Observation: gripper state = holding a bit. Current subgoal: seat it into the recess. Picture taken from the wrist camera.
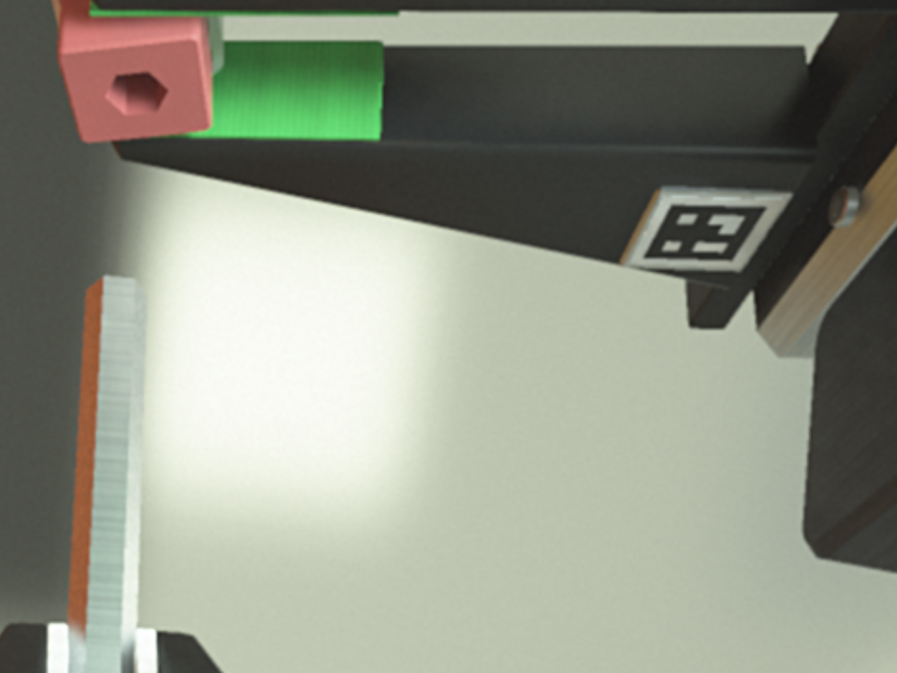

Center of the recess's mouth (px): (136, 93)
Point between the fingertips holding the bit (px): (99, 640)
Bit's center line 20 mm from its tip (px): (110, 440)
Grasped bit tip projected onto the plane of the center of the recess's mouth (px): (124, 97)
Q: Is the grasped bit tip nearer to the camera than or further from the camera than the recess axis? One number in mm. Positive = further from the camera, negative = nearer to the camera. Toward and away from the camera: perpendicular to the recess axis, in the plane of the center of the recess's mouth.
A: 0.7
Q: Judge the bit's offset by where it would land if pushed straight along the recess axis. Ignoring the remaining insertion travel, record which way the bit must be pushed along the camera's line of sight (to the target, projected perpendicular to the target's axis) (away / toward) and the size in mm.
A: Toward, 0.7 mm
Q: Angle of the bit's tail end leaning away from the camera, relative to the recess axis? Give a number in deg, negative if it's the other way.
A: -1
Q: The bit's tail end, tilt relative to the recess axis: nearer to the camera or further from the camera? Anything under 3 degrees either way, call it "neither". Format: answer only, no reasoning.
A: neither
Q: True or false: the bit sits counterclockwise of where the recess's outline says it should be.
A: False.
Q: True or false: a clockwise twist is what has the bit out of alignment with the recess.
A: True
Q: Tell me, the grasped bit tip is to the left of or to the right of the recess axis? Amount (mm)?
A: 1.5 mm left
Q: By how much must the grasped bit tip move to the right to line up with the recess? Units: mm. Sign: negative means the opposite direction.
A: 1.5
